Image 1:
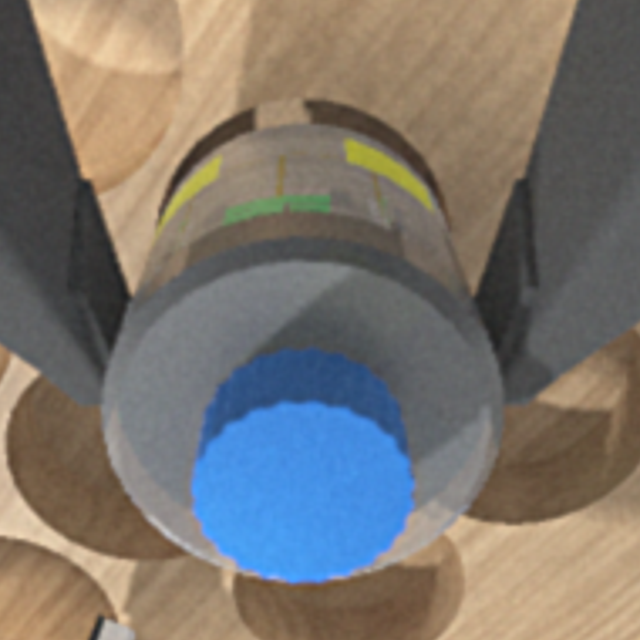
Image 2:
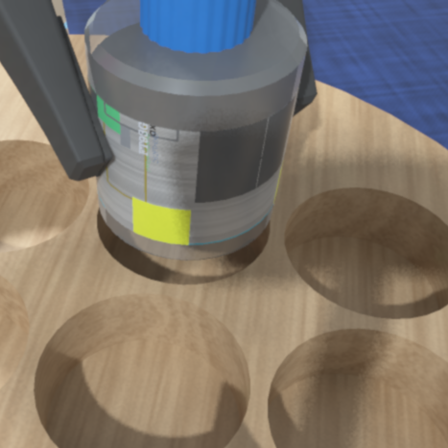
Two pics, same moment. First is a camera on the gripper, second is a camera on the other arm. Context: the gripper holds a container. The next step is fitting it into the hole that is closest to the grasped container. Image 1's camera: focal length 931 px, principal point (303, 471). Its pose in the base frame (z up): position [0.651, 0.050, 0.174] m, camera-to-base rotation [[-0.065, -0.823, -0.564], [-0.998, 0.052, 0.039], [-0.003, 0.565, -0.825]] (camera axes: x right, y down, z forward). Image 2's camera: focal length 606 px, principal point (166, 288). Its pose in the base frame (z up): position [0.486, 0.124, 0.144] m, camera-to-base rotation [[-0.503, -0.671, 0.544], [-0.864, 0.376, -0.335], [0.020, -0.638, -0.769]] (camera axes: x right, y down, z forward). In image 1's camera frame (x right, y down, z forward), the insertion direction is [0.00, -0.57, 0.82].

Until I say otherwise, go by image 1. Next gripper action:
It's lined up and straight, so guide it straight in.
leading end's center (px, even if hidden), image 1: (303, 272)
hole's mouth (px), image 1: (303, 253)
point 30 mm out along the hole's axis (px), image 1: (302, 331)
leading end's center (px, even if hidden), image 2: (185, 201)
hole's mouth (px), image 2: (183, 218)
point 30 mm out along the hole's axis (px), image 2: (188, 131)
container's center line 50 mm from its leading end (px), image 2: (196, 27)
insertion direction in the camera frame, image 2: [-0.02, 0.64, 0.77]
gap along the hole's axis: 7.1 mm
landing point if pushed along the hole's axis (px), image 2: (184, 219)
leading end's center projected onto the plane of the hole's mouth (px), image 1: (303, 256)
